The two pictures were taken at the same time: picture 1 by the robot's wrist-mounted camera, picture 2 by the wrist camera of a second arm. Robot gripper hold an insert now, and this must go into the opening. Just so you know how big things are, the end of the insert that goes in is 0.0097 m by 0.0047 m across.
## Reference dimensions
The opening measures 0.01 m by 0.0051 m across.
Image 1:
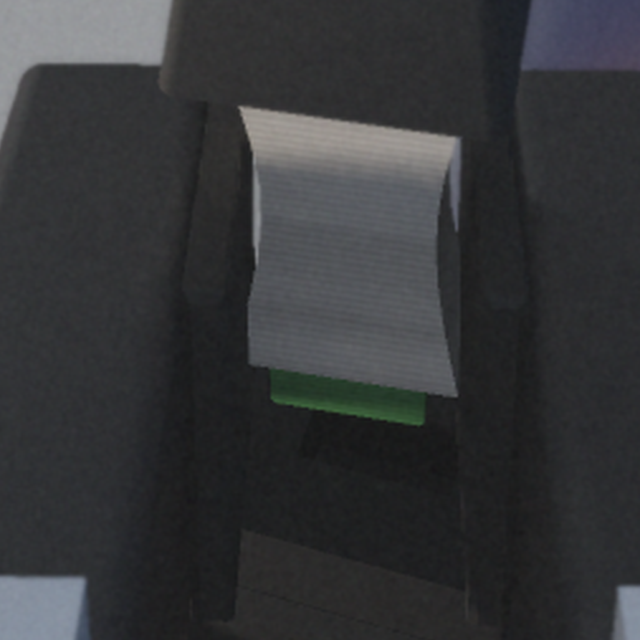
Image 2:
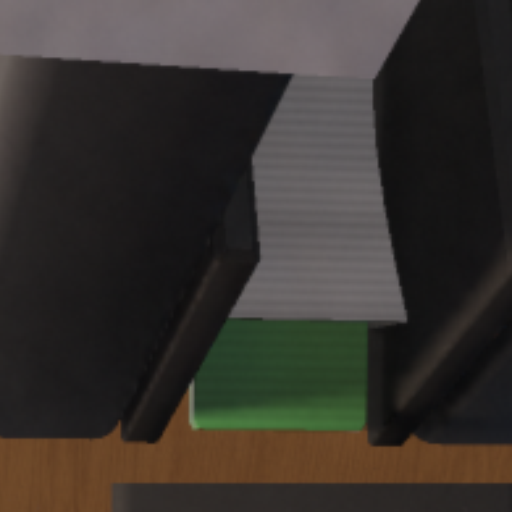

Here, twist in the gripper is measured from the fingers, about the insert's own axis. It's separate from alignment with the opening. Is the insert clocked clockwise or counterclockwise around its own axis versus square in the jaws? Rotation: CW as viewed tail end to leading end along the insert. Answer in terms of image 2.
clockwise

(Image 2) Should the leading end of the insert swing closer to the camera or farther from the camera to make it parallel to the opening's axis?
closer

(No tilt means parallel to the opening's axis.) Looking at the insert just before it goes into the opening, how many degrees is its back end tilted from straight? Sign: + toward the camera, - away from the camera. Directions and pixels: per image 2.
+2°

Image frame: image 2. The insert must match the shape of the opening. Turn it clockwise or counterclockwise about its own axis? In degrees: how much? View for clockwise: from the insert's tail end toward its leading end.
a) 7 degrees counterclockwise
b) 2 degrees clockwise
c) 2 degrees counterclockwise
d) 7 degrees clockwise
d

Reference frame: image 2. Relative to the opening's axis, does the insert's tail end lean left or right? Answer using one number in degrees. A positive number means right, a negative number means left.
+1

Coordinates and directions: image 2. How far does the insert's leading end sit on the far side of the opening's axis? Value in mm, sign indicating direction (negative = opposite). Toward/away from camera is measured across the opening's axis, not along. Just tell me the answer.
+1.6
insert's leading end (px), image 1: (353, 383)
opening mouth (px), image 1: (383, 443)
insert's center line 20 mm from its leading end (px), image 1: (356, 186)
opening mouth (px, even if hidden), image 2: (320, 487)
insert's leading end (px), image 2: (276, 430)
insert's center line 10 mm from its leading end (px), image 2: (278, 254)
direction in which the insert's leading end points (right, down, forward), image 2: [-0.01, 1.00, 0.01]
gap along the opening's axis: 3.3 mm
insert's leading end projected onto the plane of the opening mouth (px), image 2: (276, 488)
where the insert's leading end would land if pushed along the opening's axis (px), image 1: (353, 413)
